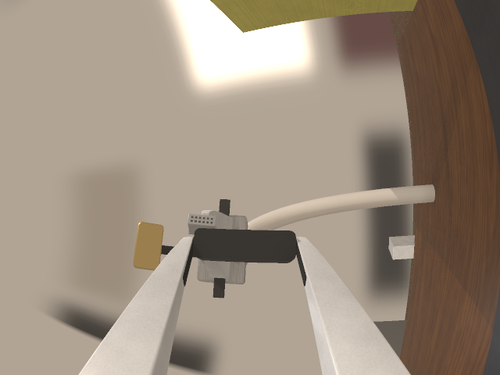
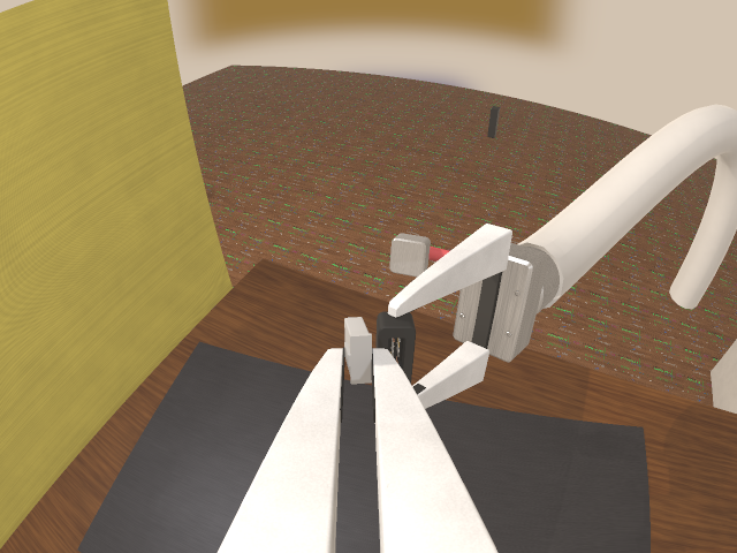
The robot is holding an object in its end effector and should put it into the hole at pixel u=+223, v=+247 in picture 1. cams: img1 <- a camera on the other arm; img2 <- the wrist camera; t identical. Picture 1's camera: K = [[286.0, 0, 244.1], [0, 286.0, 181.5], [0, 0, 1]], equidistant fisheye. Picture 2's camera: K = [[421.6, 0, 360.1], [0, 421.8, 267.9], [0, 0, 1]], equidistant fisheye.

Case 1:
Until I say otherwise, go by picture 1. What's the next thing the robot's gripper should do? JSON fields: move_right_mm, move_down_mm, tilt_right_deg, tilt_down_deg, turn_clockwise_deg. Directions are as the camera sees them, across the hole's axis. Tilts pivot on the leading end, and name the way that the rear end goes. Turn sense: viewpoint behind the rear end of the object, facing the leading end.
{"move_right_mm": 18.0, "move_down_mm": 22.8, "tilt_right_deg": 9, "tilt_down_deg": -8, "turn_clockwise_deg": 1}

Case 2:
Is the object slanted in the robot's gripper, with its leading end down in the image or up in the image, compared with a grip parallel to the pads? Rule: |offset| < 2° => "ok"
up
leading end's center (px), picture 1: [201, 219]
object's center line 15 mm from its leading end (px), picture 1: [202, 226]
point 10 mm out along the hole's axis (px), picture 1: [224, 249]
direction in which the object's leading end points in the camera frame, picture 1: [0.12, -0.48, -0.87]
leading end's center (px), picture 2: [353, 337]
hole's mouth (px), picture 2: [396, 355]
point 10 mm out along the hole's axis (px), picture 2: [397, 366]
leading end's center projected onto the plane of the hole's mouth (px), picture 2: [353, 324]
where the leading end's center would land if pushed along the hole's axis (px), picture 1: [198, 215]
